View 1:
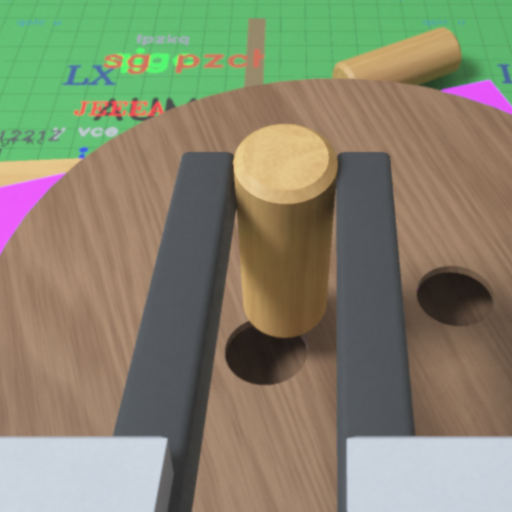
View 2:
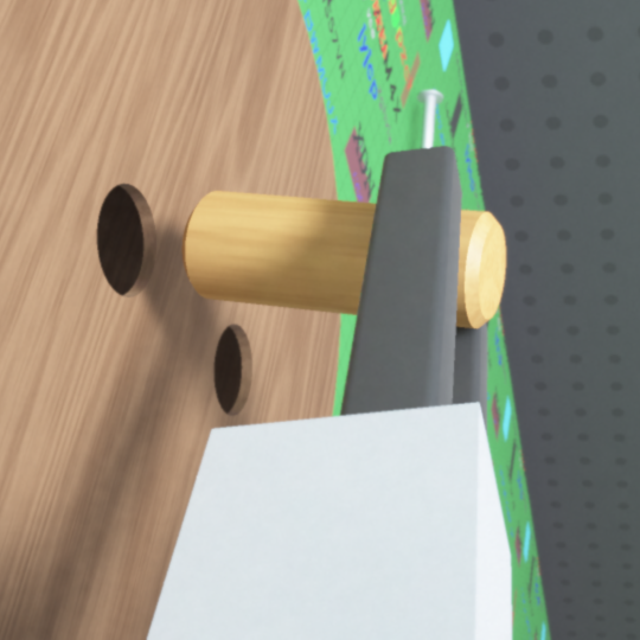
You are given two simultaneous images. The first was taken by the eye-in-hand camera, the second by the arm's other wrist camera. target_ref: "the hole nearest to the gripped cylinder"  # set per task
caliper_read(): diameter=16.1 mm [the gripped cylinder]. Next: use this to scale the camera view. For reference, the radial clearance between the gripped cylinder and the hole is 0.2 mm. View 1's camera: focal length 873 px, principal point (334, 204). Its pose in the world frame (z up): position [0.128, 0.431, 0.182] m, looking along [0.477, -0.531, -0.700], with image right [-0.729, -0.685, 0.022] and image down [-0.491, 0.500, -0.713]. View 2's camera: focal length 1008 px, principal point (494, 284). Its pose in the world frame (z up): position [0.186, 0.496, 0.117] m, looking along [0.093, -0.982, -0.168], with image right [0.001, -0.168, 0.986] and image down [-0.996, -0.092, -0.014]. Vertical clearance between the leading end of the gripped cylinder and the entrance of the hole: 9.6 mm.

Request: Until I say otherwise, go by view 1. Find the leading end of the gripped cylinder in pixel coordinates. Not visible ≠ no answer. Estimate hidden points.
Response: (285, 304)
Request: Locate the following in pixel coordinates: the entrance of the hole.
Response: (266, 350)
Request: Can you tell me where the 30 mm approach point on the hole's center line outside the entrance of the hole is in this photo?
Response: (260, 247)
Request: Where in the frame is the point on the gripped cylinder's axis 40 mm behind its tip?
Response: (285, 173)
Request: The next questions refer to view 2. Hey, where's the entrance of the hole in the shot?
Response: (128, 240)
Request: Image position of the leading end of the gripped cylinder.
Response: (207, 244)
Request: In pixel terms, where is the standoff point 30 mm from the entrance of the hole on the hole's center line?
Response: (326, 235)
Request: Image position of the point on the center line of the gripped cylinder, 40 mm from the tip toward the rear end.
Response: (464, 268)
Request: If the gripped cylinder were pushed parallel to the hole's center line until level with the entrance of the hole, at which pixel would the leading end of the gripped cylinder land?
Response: (147, 245)
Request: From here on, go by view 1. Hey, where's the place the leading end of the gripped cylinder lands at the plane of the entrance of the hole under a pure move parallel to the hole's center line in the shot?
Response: (285, 334)
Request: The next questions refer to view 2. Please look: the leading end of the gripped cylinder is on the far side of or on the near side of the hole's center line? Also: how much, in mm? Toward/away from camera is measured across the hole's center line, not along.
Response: Far side, 5.3 mm
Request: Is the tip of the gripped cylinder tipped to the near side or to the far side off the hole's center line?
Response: Far side
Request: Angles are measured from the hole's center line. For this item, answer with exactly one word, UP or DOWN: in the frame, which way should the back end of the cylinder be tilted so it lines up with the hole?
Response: UP
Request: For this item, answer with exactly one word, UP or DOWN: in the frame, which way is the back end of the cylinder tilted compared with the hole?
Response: DOWN
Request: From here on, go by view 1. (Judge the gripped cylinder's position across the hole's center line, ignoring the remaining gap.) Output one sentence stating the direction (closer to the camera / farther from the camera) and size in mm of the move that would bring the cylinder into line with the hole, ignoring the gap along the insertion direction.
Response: Move it 3.6 mm closer to the camera.
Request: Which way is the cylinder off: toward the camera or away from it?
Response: Away from the camera, 3.6 mm.
